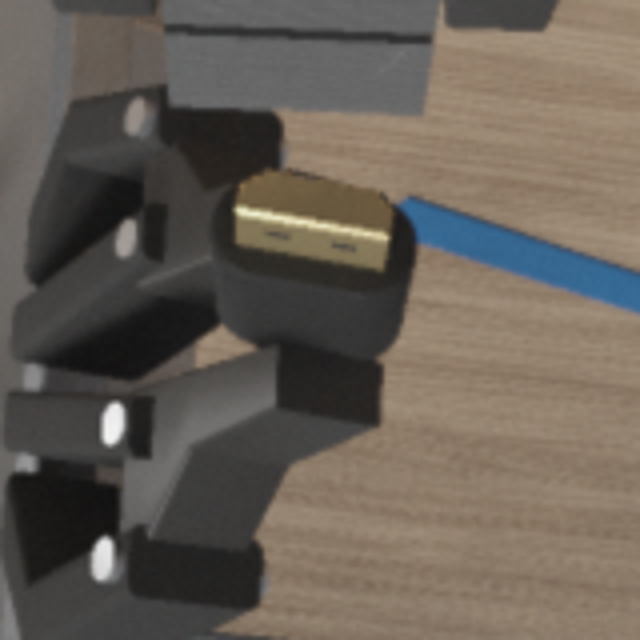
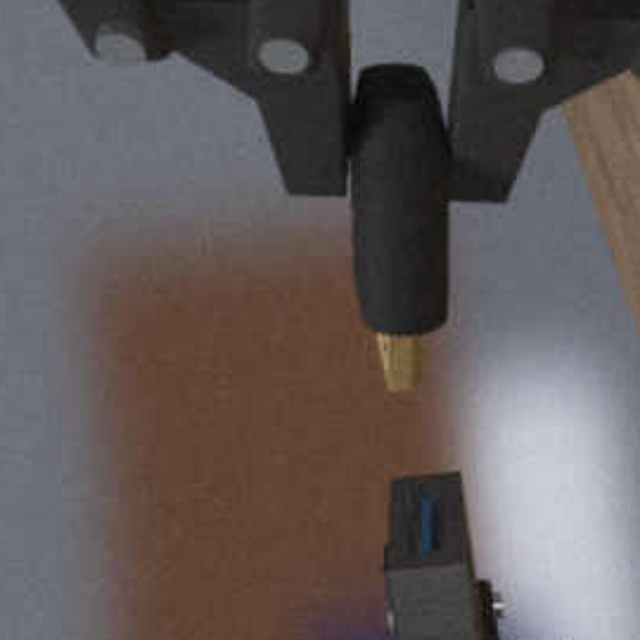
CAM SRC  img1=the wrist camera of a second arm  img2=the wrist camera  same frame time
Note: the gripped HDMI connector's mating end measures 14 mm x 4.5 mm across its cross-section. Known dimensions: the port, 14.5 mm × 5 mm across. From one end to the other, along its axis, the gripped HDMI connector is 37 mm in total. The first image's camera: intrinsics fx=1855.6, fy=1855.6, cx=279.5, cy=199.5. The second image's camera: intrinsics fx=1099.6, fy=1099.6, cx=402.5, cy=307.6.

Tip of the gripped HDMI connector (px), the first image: (316, 201)
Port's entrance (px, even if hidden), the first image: (298, 55)
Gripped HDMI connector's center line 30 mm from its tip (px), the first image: (310, 304)
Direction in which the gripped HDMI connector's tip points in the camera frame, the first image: [0.00, -0.36, -0.93]
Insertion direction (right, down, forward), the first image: [0.01, -0.48, -0.88]
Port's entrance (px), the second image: (425, 518)
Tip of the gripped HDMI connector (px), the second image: (400, 362)
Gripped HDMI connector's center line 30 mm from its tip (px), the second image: (397, 138)
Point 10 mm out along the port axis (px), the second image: (415, 458)
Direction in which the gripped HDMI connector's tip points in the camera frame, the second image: [0.01, 0.88, 0.47]
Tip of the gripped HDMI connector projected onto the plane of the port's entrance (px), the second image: (424, 508)
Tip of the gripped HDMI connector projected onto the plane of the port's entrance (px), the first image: (325, 58)
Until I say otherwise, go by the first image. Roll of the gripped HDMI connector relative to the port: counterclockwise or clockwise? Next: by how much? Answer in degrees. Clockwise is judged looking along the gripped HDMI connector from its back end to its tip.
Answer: Counterclockwise, 8 degrees
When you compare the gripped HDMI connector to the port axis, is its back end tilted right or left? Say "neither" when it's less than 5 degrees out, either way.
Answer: neither
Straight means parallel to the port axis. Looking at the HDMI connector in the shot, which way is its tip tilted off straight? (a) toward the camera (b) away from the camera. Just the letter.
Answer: a
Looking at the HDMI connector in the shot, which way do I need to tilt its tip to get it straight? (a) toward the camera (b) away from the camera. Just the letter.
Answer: b
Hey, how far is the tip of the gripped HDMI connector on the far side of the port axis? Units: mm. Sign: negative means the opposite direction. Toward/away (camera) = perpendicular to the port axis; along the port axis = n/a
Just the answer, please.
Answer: -0.1
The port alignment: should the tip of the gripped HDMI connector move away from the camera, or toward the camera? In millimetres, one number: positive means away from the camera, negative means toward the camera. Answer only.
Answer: 0.1
